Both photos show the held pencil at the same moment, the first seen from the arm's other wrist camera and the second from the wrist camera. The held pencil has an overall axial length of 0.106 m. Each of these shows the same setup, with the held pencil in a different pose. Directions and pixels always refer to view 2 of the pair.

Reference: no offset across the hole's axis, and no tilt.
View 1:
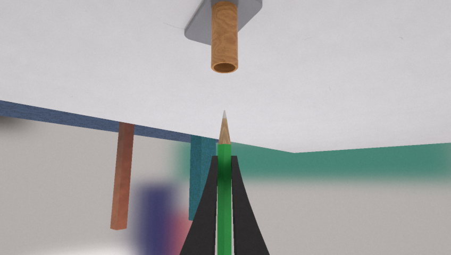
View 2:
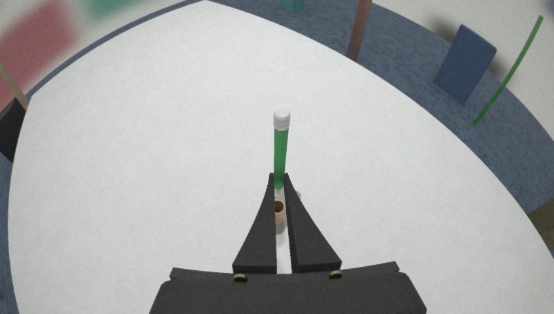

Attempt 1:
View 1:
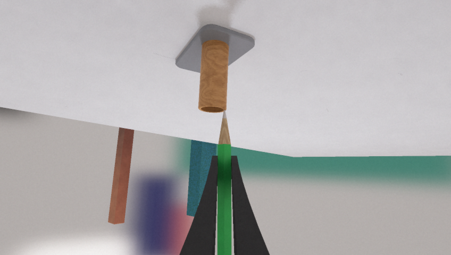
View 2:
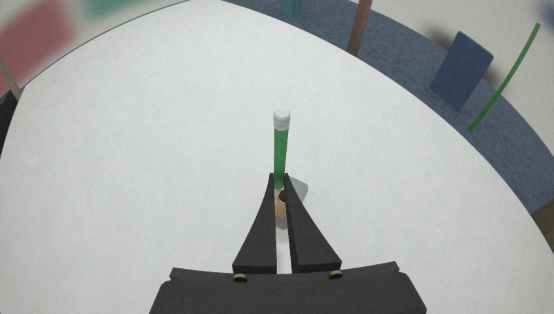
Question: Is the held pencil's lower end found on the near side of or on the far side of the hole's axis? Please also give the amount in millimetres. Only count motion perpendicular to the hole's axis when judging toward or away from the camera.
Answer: near side, 1.5 mm
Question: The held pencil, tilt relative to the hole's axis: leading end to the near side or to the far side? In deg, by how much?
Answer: far side, 1.7°
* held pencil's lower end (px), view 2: (277, 195)
